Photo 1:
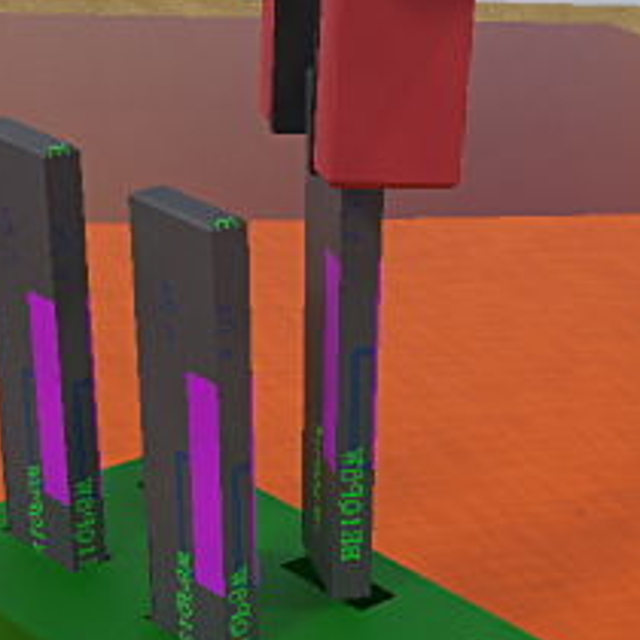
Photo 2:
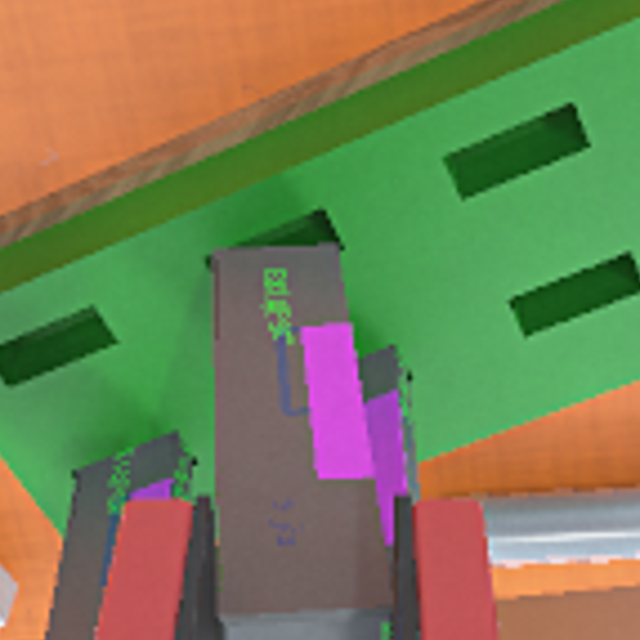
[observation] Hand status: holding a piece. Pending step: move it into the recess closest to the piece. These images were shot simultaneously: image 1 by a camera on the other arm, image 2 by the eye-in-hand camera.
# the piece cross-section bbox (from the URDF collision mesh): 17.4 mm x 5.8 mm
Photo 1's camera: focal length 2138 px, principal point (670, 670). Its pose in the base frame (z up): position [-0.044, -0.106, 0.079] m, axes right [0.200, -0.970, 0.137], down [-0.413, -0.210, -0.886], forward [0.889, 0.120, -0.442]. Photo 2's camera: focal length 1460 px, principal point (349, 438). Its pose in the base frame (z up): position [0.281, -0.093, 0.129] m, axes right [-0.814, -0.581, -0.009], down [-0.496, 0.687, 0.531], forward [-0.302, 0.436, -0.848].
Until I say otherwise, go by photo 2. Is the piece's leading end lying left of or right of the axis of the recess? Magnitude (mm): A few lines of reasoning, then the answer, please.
Tip at (275, 262), recess at (273, 253)
Gap along the axis ≈ 1.7 mm
Pushed straight in, it lands at (275, 256)
Its miss has a component of 1.6 px right
Scale that way ≈ 7.1 px/mm
Offset = 1.6 / 7.1 = 0.2 mm
Answer: 0.2 mm right

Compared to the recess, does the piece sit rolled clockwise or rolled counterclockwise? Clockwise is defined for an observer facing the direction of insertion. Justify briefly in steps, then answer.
Across its tip, its midline runs from (217, 265) to (332, 260)
Matched to the recess, that would run from (224, 285) to (327, 239)
So it's rolled about 25° clockwise
Answer: Clockwise

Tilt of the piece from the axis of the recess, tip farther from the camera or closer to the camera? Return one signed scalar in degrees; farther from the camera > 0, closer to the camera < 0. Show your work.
Tip at (275, 262)
50 mm back along its center line: (294, 482)
If it were straight, that would be at (270, 485)
The difference has a component of 3.7 px closer to the camera
At about 6.93 px/mm, that's 3.7 / 6.93 = 0.5 mm
Its rear end leans asin(0.5 / 50) = 1° that way, so its tip points farther from the camera
Answer: +1

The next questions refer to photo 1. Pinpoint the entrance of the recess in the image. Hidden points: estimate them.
(337, 580)

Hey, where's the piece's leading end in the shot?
(335, 571)

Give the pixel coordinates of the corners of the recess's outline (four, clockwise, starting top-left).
(279, 565), (316, 551), (397, 596), (360, 611)

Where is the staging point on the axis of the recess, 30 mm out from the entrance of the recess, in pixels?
(337, 398)

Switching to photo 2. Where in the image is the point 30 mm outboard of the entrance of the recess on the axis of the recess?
(271, 373)

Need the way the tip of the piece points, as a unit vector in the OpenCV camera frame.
[-0.08, -0.59, 0.80]

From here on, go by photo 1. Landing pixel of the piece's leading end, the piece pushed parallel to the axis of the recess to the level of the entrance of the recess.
(335, 581)
